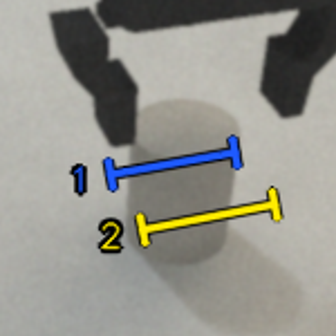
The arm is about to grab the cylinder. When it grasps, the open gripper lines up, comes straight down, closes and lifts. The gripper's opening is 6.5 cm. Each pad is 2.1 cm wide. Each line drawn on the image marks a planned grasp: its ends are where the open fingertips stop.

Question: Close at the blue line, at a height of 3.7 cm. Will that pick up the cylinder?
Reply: Yes.
